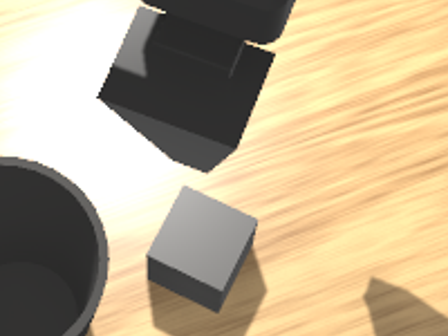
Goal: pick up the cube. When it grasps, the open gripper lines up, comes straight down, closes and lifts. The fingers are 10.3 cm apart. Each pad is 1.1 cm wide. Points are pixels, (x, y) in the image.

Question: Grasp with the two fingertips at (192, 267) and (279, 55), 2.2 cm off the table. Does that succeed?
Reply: No
